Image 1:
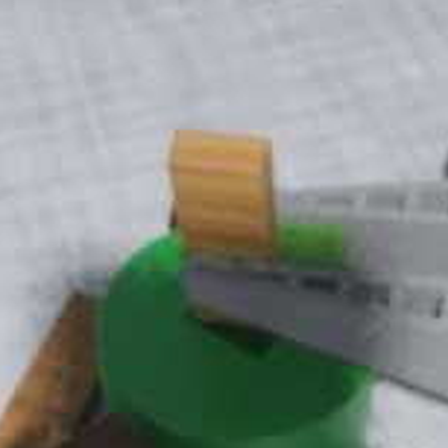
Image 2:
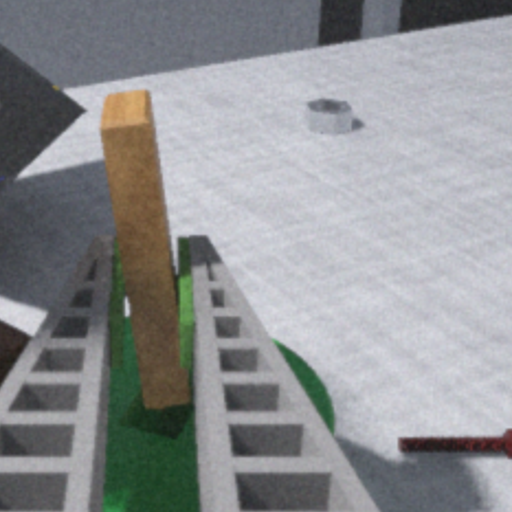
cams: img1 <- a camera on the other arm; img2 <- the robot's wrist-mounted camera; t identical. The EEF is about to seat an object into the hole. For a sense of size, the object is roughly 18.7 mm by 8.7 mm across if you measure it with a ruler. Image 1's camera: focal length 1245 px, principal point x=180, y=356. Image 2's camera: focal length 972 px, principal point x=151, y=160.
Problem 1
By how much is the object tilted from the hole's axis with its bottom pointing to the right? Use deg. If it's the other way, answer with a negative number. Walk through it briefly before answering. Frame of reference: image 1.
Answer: Bottom at x=239, y=309
50 mm back along its center line: x=222, y=176
If it were straight, that would be at x=240, y=151
The difference has a component of 18.0 px to the left
At about 5.06 px/mm, that's 18.0 / 5.06 = 3.6 mm
Its back end leans asin(3.6 / 50) = 4° that way, so its bottom points to the right
=> 4
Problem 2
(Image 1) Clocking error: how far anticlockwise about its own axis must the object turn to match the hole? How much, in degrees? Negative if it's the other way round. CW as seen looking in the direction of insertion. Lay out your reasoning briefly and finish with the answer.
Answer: Across its bottom, its midline runs from x=204, y=304 to x=275, y=313
Matched to the hole, that would run from x=209, y=293 to x=270, y=325
So it's rolled about 22° anticlockwise
=> -22
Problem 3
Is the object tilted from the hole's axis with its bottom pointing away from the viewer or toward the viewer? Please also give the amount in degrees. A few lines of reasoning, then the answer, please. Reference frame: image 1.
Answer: If it were straight, the object would be seen about 39° from end-on
It's seen about 32° from end-on
Its back end leans 39 - 32 = 7° toward the viewer, so its bottom points away from the viewer
=> away, 7 deg
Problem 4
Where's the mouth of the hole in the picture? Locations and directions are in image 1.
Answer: x=236, y=320
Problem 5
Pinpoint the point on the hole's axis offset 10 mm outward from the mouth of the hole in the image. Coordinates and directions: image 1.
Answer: x=236, y=293
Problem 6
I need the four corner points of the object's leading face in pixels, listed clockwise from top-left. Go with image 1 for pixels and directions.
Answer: x=207, y=292, x=278, y=301, x=273, y=326, x=200, y=317
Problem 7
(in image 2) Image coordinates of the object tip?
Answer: x=167, y=381
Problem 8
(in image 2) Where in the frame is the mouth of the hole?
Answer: x=169, y=398
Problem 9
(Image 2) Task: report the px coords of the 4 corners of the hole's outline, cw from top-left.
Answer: x=162, y=364, x=211, y=375, x=176, y=436, x=123, y=422
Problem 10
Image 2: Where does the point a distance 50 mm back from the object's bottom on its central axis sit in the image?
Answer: x=132, y=149
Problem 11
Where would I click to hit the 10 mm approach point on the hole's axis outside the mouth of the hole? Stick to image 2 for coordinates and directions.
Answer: x=169, y=356
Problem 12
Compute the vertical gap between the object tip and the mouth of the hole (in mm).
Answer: 4.7 mm
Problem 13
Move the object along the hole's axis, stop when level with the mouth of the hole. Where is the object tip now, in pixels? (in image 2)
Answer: x=167, y=400
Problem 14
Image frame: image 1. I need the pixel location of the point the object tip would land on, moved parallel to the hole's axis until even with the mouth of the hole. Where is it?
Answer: x=239, y=321
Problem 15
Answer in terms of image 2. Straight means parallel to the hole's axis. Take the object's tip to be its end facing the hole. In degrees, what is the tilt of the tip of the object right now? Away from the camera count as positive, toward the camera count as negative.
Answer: -2°
